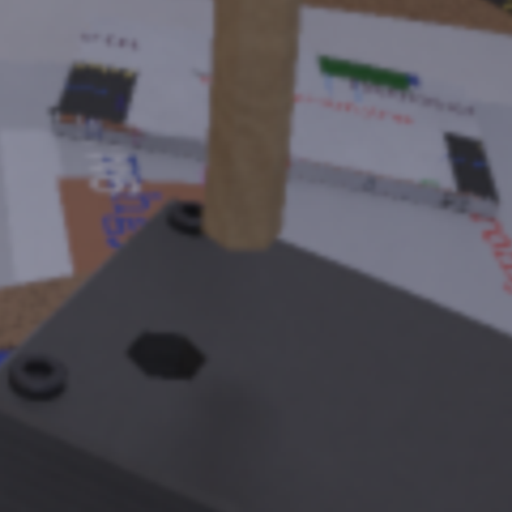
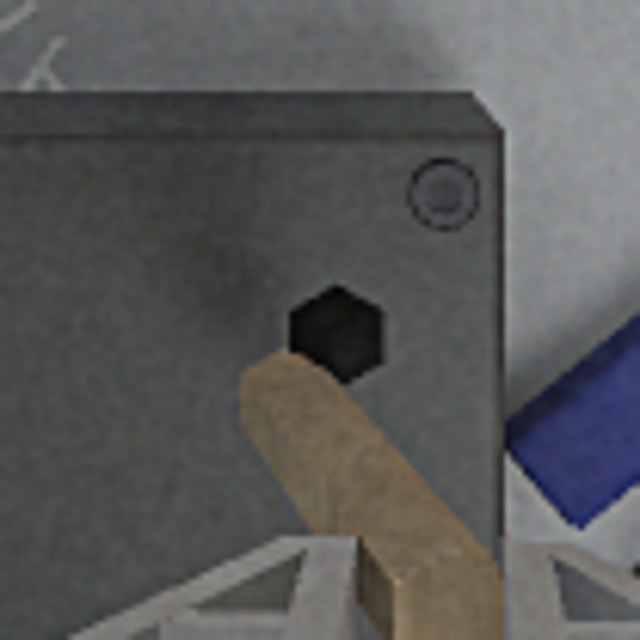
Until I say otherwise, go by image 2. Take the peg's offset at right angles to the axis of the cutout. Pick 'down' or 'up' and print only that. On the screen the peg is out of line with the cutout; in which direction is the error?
down
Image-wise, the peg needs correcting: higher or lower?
Higher
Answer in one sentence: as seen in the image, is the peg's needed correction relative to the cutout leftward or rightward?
Its needed correction is rightward.
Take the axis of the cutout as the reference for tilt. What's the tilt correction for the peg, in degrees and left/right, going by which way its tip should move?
7.4° right
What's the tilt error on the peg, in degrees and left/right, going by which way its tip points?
7.4° left
